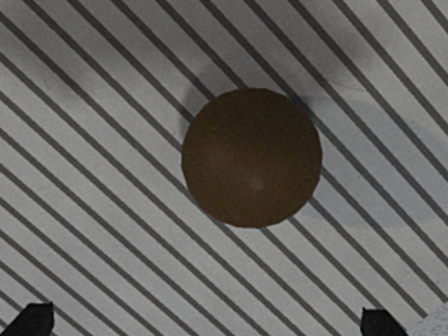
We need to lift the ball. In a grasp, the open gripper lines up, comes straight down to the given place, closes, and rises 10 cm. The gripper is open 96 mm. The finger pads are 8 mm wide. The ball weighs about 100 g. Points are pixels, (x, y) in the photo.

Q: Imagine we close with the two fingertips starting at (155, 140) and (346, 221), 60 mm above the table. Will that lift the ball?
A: No
